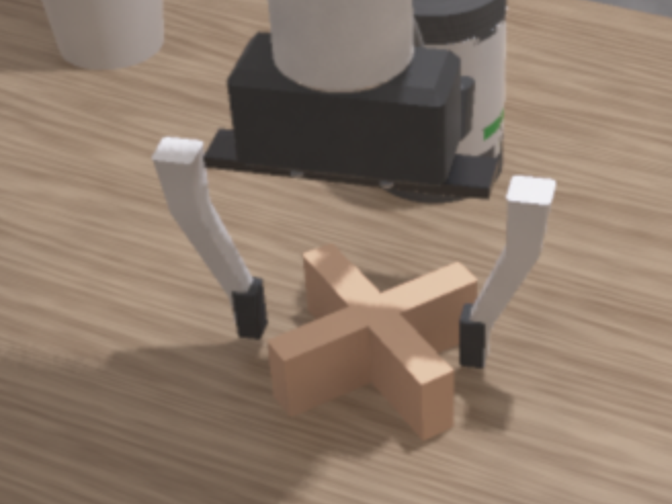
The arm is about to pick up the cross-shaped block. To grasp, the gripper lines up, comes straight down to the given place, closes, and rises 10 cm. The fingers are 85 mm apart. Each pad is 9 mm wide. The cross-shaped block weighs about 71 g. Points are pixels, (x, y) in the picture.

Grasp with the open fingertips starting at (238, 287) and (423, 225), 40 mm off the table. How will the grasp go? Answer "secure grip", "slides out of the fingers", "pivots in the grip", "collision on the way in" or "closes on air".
closes on air
